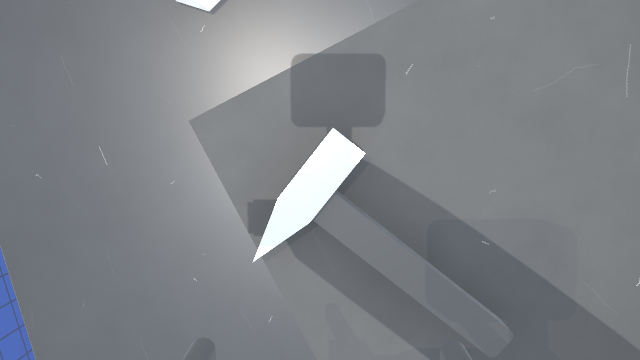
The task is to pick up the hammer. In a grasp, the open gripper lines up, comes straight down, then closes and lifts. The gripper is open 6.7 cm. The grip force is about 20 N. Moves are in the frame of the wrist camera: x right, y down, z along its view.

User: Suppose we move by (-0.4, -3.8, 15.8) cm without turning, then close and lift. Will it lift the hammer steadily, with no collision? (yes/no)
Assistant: yes

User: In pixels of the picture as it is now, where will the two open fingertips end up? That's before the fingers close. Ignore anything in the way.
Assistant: (268, 201) and (365, 202)
